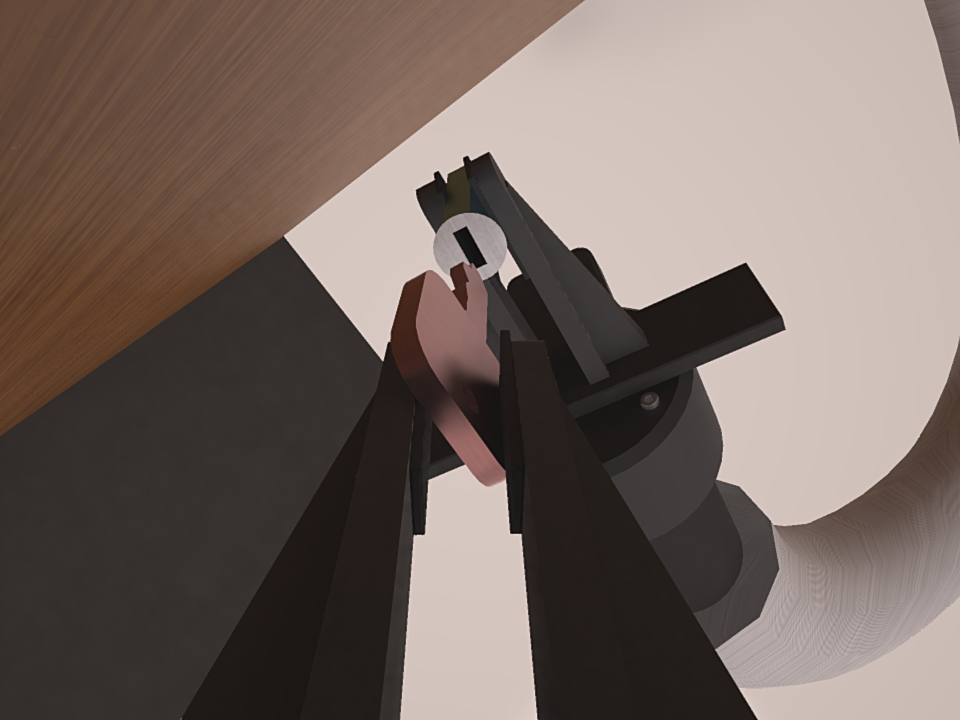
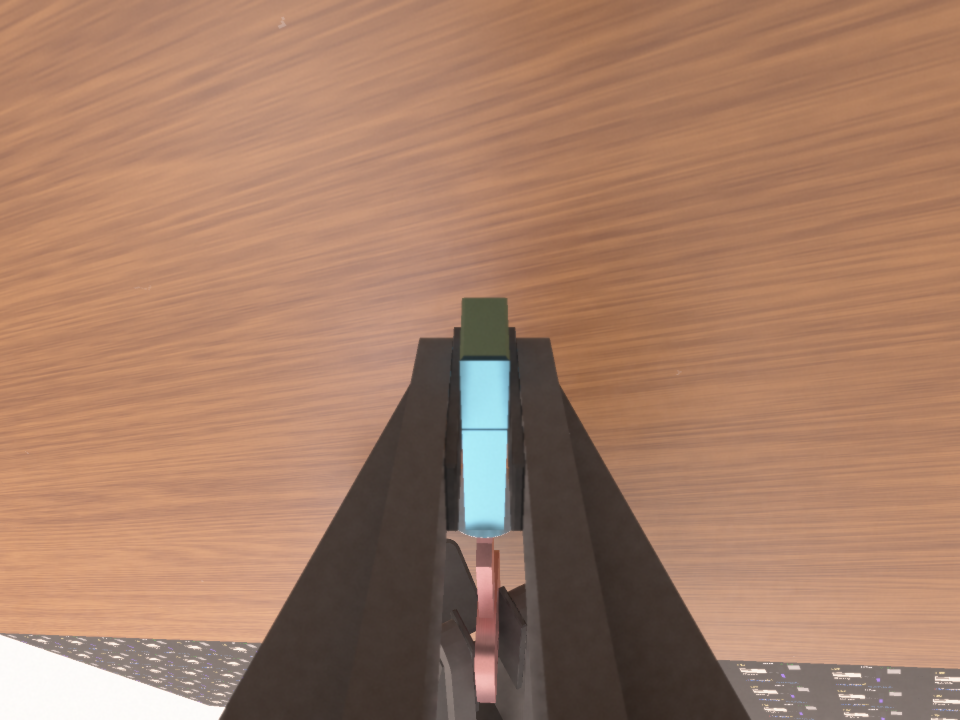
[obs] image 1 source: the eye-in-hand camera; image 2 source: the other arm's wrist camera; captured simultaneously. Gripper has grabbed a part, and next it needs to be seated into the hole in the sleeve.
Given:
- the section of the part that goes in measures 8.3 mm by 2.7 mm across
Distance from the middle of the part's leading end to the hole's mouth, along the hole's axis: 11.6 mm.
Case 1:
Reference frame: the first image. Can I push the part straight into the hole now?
No. Turn the part 3° clockwise, as seen from its rear end. Then guide it straight in.
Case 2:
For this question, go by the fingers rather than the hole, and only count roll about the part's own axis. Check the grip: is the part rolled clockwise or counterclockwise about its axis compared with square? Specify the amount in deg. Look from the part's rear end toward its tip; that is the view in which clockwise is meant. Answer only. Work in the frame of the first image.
counterclockwise, 31°
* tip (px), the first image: [469, 271]
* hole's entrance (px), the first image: [470, 248]
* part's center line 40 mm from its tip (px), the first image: [459, 389]
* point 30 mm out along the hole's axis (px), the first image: [469, 318]
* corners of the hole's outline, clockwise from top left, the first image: [452, 233], [466, 225], [487, 263], [473, 270]
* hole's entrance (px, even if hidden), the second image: [484, 498]
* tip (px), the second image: [484, 536]
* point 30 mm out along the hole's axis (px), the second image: [484, 588]
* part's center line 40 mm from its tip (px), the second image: [489, 632]
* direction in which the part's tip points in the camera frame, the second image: [-0.02, -0.68, -0.73]
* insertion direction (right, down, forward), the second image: [0.00, -0.70, -0.71]
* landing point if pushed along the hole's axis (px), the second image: [484, 498]
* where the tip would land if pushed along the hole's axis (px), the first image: [469, 247]
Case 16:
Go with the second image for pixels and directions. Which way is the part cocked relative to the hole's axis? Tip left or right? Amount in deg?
left, 1°
